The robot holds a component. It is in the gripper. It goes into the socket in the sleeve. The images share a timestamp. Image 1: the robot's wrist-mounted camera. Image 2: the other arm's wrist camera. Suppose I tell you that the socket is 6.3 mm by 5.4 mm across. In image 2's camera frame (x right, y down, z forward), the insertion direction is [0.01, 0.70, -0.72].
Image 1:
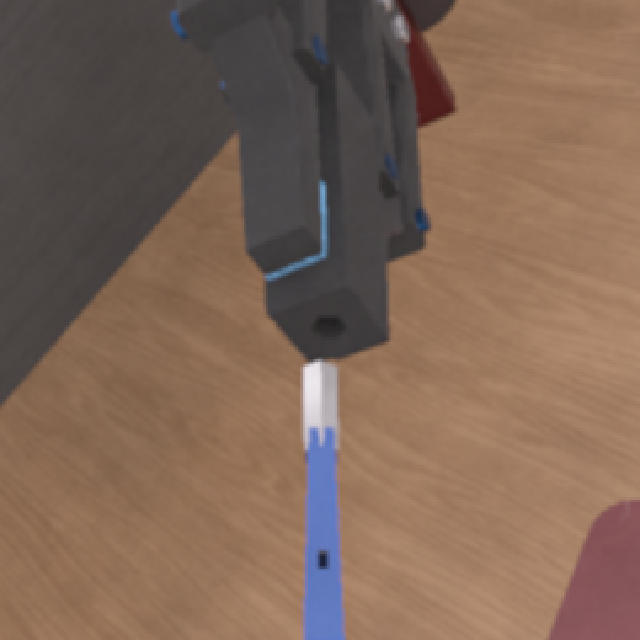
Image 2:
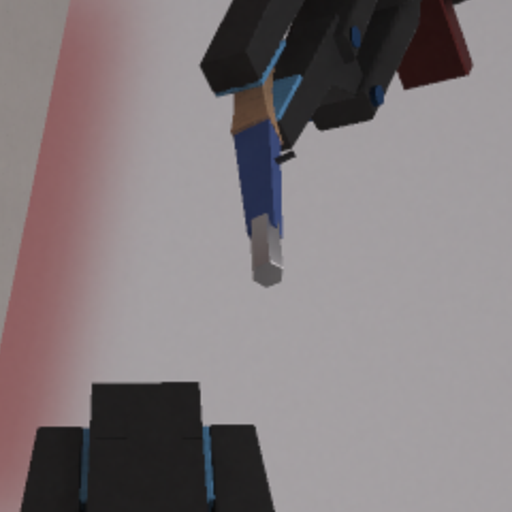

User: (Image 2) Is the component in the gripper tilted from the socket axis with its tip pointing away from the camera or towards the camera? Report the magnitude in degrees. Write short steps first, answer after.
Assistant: Tip at (268, 274)
50 mm back along its center line: (256, 128)
If it were straight, that would be at (245, 126)
The difference has a component of 2.6 px away from the camera
At about 4.75 px/mm, that's 2.6 / 4.75 = 0.5 mm
Its back end leans asin(0.5 / 50) = 1° that way, so its tip points towards the camera
Final answer: 1° towards

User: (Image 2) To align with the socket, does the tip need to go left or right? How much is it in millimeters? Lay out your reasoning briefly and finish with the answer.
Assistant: Tip at (268, 274), socket at (146, 418)
Gap along the axis ≈ 25.5 mm
Pushed straight in, it lands at (283, 374)
Its miss has a component of 140.0 px right
Scale that way ≈ 6.74 px/mm
Offset = 140.0 / 6.74 = 20.8 mm
Final answer: 20.8 mm left

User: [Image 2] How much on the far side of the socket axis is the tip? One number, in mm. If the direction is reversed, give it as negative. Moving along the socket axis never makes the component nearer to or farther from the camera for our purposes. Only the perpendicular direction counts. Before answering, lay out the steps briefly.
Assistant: Image 2: tip at (268, 274), socket at (146, 418)
Image 1: tip at (320, 372), socket at (328, 327)
Let g be the gap along the axis, d the offset away from image 2's camera, and s the offset to the right in image 2
s ≈ 20.8 mm
In image 2 it looks 23.1 mm out along the axis: 0.67 g - 0.74 d + 0.07 s = 23.1
In image 1 it looks 6.0 mm out along the axis: 0.78 g + 0.22 d - 0.59 s = 6.0
Solving: g = 25.2 mm, d = -6.4 mm
Final answer: -6.4
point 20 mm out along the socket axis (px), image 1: (332, 429)
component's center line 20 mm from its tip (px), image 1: (321, 490)
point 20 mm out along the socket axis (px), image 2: (145, 337)
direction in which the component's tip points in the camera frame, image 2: [-0.03, 0.69, -0.72]
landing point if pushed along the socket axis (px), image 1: (314, 231)
